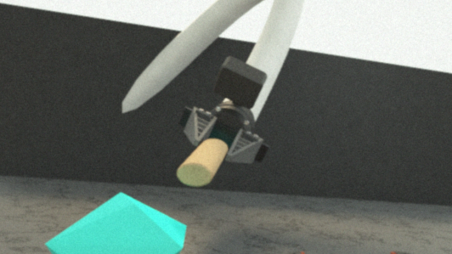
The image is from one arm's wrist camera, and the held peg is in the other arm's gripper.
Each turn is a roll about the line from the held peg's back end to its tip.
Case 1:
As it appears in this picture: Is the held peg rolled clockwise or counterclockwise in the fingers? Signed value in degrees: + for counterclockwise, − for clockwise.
20
